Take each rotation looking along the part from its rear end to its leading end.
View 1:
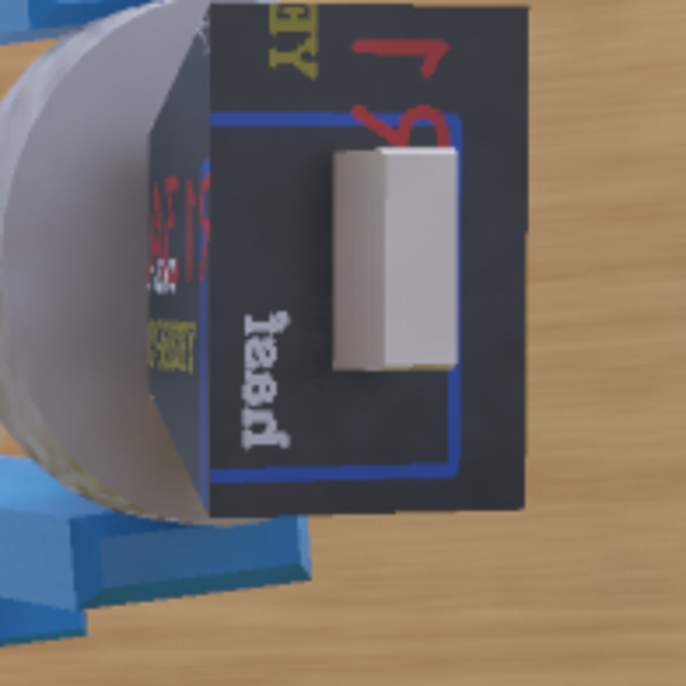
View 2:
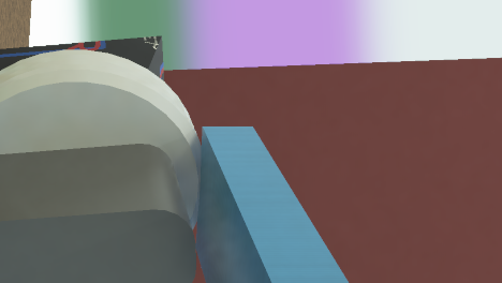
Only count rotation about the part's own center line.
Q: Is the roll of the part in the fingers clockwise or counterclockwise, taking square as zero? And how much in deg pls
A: counterclockwise, 4.9 degrees
